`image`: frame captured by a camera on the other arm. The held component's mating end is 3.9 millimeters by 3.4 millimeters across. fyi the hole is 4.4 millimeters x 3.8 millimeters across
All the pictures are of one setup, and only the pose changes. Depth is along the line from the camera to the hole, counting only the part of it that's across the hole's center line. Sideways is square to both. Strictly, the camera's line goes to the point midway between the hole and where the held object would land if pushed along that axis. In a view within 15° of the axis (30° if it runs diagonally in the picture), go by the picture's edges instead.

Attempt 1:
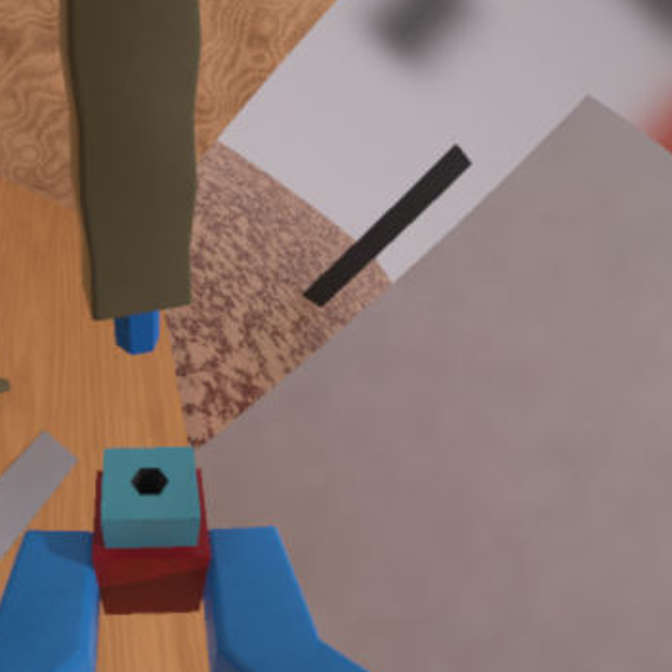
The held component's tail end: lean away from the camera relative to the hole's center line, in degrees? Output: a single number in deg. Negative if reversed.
-2.9

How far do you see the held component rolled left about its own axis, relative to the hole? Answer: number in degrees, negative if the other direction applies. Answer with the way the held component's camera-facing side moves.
-13.5
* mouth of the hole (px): (149, 481)
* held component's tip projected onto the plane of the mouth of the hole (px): (141, 476)

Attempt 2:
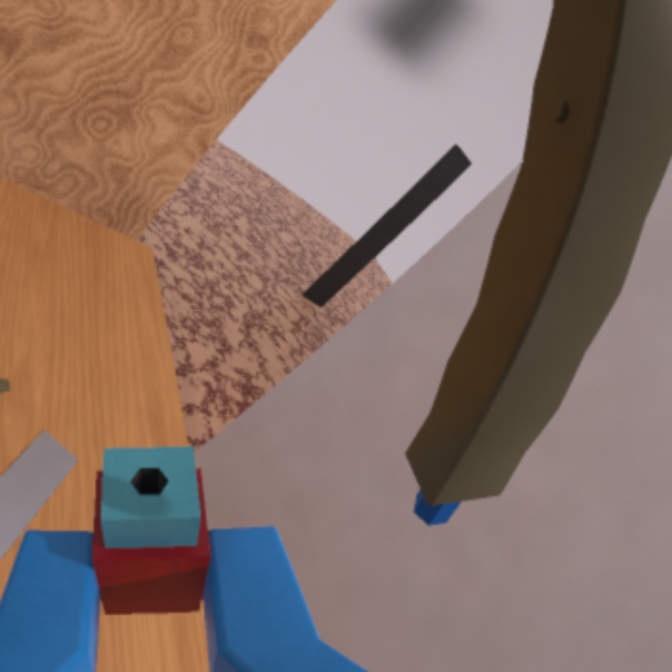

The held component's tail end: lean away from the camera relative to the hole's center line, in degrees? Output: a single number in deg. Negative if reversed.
1.1

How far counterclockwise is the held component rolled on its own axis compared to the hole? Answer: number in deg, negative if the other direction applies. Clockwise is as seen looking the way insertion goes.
0.0
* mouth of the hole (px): (149, 481)
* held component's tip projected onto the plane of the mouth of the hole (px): (387, 567)

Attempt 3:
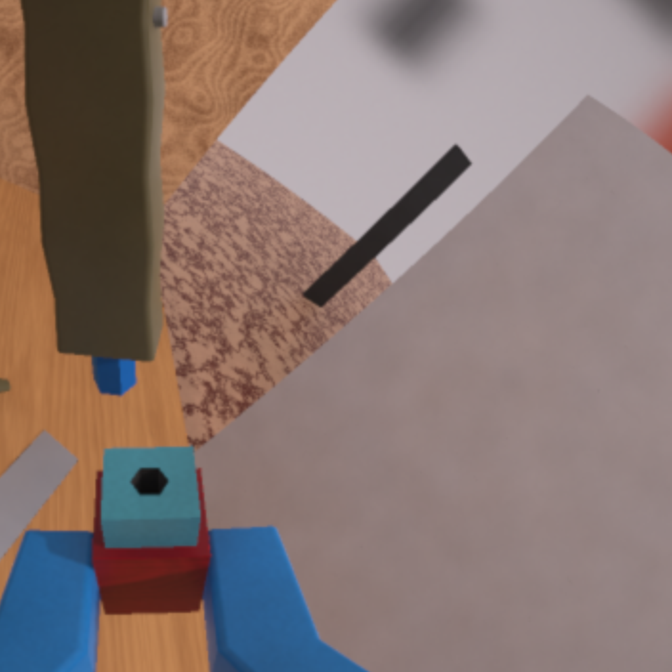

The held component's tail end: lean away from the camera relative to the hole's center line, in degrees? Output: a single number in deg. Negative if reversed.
0.0

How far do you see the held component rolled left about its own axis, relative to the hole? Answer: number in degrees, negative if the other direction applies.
11.0
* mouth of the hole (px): (149, 481)
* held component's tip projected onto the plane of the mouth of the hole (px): (122, 486)

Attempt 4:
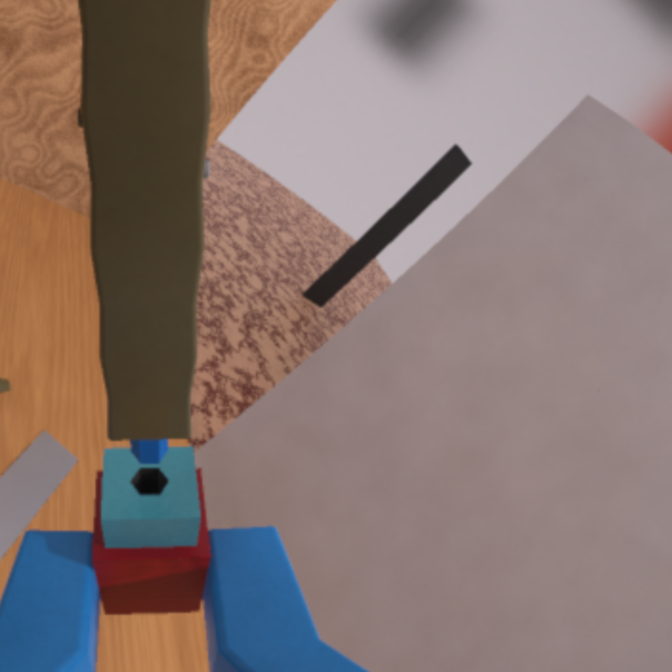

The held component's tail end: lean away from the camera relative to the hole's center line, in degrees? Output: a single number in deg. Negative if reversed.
0.0

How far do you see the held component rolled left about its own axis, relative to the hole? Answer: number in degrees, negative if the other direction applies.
0.0
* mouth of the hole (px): (149, 481)
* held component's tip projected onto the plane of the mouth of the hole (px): (149, 481)

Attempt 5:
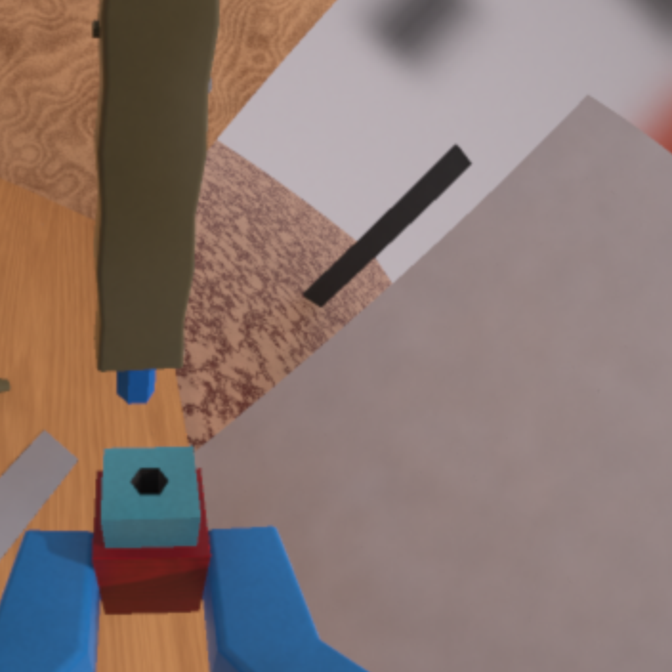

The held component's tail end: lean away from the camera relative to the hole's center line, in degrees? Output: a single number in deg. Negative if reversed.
2.8

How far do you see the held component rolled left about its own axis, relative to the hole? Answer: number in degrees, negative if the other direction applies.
-6.8
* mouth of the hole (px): (149, 481)
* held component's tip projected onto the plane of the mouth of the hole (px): (137, 460)

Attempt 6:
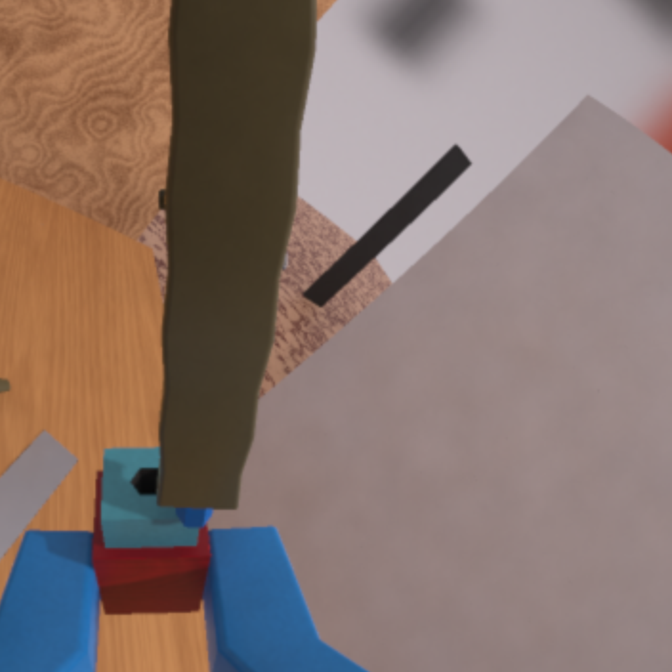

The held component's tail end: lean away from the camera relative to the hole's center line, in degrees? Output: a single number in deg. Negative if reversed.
2.4

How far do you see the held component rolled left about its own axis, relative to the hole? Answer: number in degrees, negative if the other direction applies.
5.5
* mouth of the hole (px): (149, 481)
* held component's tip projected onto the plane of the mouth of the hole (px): (193, 516)

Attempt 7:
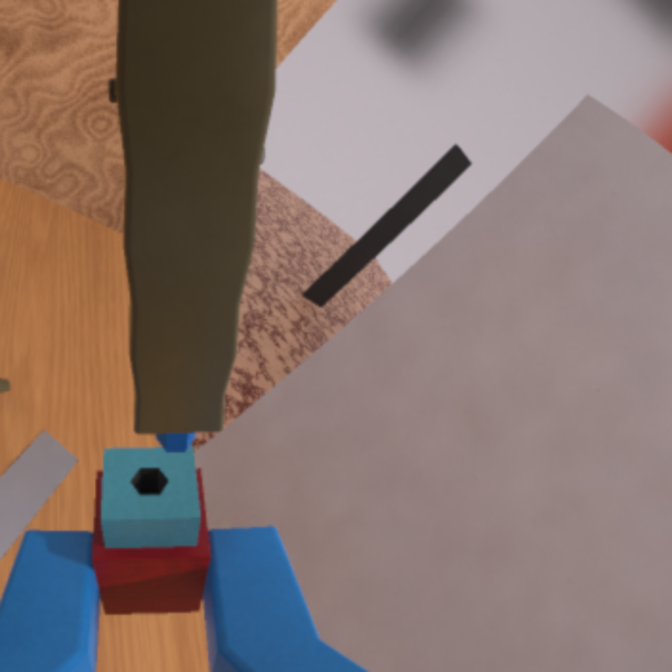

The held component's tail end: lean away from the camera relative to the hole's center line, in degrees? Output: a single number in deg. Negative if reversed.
-8.1

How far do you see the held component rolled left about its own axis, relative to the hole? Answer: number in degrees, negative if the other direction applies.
0.0
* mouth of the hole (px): (149, 481)
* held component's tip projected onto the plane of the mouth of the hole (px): (173, 487)

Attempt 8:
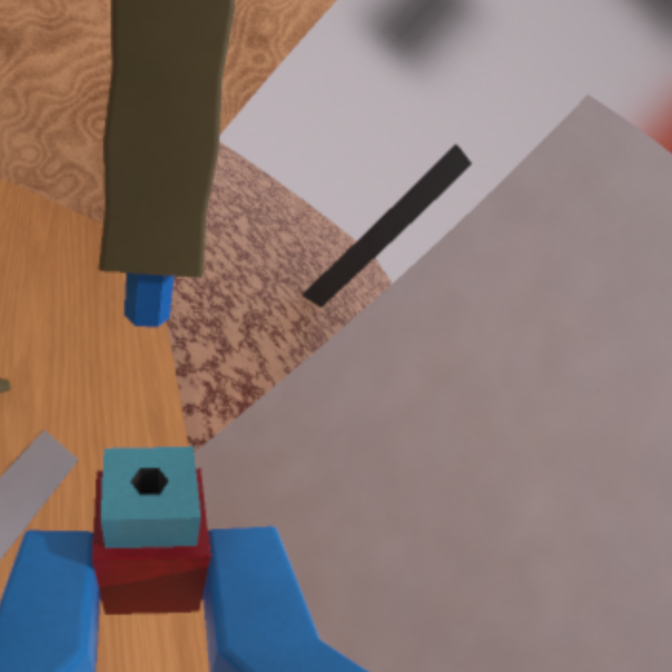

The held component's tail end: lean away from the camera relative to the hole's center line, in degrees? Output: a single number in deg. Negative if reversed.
6.4

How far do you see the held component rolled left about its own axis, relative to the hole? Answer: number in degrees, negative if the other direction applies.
2.4
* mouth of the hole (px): (149, 481)
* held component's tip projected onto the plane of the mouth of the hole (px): (148, 473)
